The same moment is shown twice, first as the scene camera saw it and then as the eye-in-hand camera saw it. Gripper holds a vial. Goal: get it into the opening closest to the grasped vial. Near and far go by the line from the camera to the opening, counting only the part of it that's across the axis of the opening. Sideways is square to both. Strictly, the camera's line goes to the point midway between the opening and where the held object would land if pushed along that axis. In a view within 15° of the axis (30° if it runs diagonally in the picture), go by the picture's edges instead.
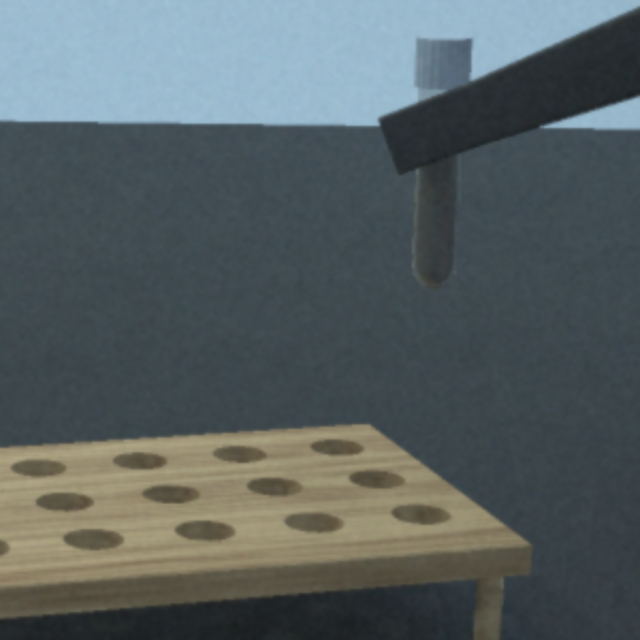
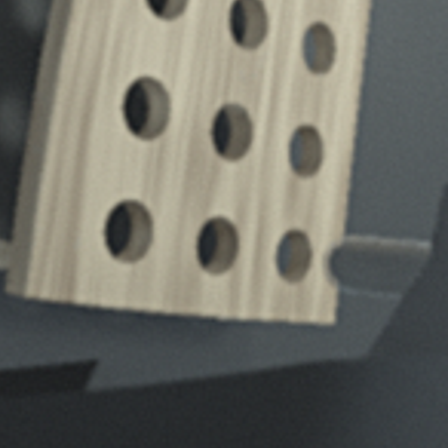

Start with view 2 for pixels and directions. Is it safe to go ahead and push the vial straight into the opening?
Yes. It's lined up and straight, so slide it straight in.
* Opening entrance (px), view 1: (420, 514)
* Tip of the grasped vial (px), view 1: (433, 287)
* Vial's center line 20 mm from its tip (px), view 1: (437, 186)
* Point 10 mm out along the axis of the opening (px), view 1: (423, 466)
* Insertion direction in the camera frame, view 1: [0.00, 0.97, 0.25]
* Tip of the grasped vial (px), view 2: (328, 261)
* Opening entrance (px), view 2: (129, 231)
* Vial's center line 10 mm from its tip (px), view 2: (382, 267)
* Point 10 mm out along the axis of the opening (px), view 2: (166, 237)
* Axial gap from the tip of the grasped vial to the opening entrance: 46 mm
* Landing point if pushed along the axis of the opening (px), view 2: (129, 231)
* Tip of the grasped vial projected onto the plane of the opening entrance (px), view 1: (420, 514)
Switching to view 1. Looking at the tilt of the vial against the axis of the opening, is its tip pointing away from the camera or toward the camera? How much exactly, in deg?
0 degrees
